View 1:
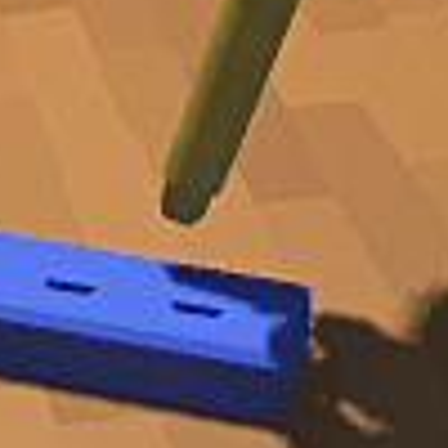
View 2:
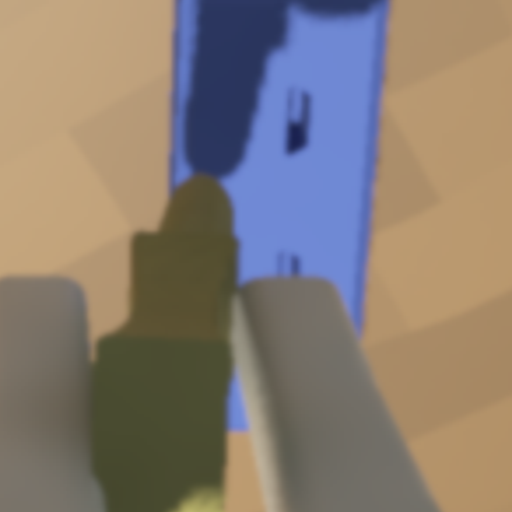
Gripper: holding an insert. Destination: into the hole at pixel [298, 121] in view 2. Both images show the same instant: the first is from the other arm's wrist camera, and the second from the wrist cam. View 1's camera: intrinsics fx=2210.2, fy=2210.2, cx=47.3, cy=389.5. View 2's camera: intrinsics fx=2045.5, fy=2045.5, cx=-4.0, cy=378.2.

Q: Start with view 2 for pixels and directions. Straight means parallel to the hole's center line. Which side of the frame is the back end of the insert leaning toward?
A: Left
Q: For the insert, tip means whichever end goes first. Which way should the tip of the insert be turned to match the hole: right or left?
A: Left
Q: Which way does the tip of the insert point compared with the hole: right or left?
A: Right
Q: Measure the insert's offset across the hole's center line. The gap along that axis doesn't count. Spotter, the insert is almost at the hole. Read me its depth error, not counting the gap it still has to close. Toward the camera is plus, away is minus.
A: -2.4 mm
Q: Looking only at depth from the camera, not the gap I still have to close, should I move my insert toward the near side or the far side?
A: Toward the near side.
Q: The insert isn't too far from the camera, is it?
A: Yes, it is.
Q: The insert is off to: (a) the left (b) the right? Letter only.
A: a
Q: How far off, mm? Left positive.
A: 9.3 mm
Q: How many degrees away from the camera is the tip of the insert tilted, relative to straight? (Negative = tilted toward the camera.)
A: 17°
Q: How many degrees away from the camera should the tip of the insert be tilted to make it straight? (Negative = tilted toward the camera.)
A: -17°
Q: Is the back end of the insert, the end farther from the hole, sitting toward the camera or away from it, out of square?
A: Toward the camera
